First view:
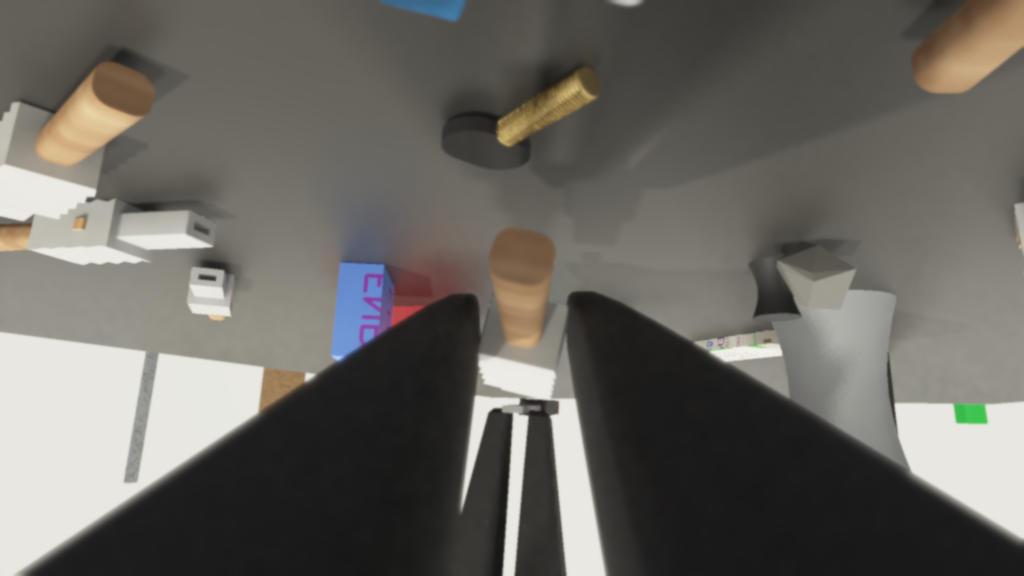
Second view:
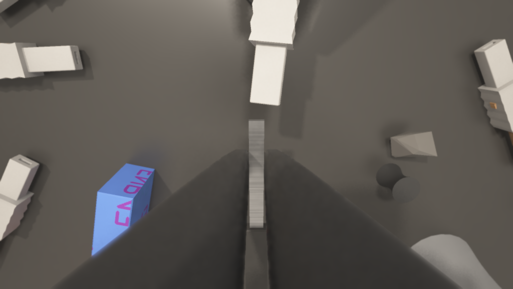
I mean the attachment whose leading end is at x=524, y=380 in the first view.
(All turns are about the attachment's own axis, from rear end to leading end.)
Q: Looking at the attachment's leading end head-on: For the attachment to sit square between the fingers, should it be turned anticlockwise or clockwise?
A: Clockwise
